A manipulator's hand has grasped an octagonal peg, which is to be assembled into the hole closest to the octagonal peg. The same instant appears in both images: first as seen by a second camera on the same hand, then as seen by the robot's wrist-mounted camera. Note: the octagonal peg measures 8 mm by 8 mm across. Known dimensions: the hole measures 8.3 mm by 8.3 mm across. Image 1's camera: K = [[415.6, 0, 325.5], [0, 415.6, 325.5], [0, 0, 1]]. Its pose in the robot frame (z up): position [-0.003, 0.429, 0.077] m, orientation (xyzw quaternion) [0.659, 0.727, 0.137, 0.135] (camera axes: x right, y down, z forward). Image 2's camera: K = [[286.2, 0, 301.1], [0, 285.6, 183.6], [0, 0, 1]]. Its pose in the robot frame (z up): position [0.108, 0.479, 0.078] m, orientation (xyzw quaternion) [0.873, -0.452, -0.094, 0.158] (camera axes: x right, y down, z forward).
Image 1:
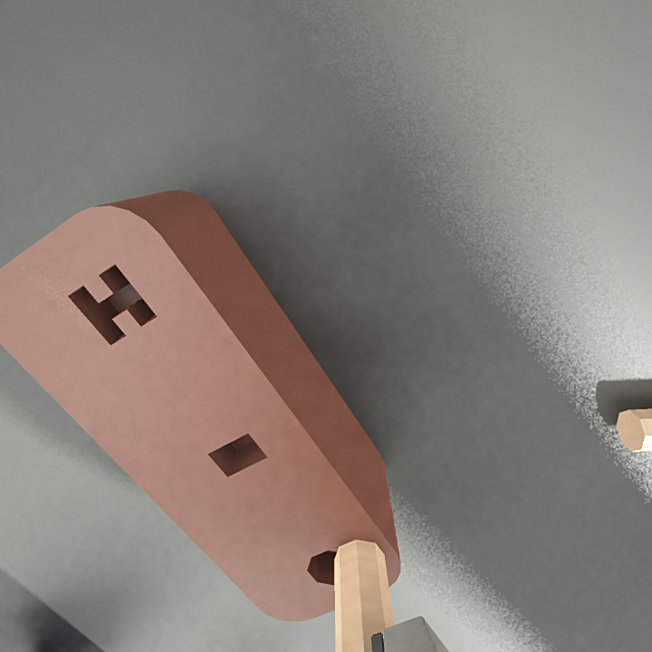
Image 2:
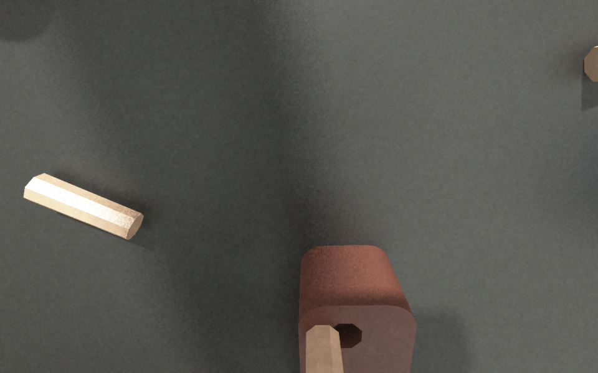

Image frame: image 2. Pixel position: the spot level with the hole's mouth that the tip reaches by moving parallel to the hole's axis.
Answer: (322, 336)
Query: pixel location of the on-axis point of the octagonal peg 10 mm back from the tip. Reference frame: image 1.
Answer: (363, 617)
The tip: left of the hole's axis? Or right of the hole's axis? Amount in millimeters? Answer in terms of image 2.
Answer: 6 mm left
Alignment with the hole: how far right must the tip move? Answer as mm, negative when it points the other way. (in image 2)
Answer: 6
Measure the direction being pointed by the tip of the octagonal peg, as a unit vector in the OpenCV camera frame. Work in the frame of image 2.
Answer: [0.02, -0.34, 0.94]
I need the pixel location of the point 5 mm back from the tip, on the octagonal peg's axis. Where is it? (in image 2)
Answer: (323, 355)
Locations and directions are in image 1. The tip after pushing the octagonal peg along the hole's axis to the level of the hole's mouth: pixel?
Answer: (359, 556)
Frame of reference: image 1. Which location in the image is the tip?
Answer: (359, 557)
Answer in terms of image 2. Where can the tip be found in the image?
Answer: (322, 337)
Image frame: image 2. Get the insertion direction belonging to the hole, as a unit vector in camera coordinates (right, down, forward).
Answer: [0.02, -0.36, 0.93]
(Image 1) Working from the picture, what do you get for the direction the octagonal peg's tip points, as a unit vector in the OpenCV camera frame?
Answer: [0.01, -0.39, 0.92]
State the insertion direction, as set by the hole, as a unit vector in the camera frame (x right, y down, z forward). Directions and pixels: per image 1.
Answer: [0.02, -0.38, 0.93]
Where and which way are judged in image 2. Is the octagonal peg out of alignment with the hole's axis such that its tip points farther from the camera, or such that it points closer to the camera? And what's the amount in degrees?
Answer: 1.1 deg farther
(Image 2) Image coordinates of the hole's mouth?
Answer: (345, 336)
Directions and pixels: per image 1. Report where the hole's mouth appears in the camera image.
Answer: (331, 568)
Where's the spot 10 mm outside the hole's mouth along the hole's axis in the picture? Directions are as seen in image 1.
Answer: (331, 627)
